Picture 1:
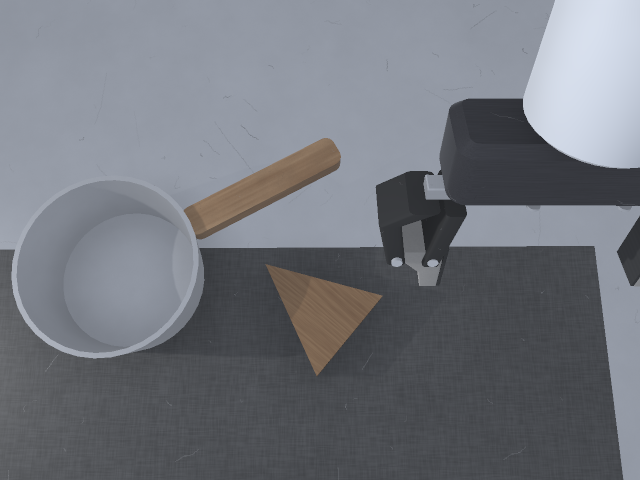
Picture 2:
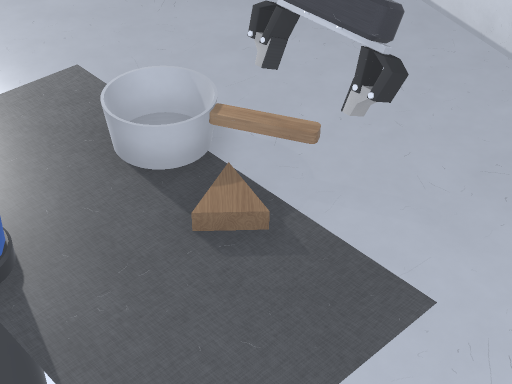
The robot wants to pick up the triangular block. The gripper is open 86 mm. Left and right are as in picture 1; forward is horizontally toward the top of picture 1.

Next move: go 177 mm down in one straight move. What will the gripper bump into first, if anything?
The triangular block
